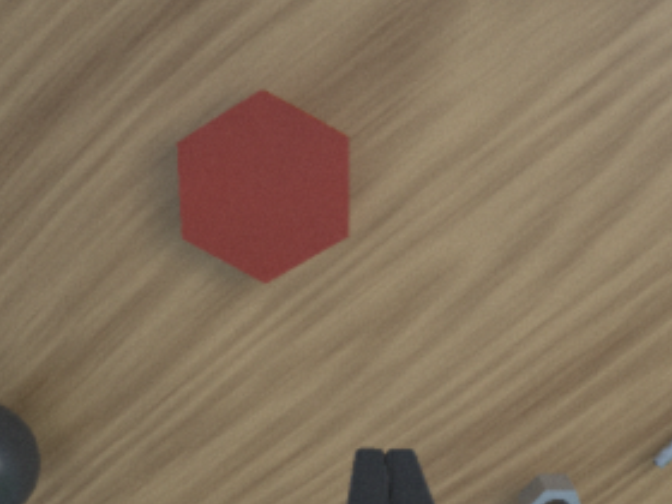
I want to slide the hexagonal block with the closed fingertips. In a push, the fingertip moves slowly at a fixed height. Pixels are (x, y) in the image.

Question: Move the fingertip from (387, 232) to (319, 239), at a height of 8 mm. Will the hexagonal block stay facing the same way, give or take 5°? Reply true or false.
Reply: false

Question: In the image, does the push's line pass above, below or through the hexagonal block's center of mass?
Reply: Below it

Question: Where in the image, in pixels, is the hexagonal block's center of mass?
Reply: (264, 186)

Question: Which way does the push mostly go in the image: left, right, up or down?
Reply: left
